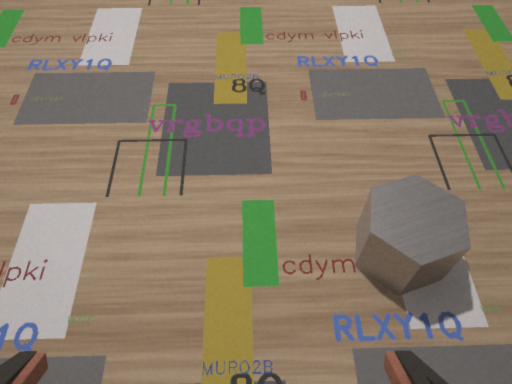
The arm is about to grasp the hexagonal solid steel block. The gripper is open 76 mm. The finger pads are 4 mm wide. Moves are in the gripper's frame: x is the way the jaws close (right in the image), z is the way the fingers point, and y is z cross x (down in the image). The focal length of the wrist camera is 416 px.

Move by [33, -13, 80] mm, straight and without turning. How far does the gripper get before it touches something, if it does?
About 58 mm

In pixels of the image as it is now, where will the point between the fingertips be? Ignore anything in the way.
[314, 206]

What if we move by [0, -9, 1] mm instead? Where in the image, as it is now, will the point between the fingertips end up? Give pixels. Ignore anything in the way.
[216, 319]

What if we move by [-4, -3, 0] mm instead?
[196, 346]
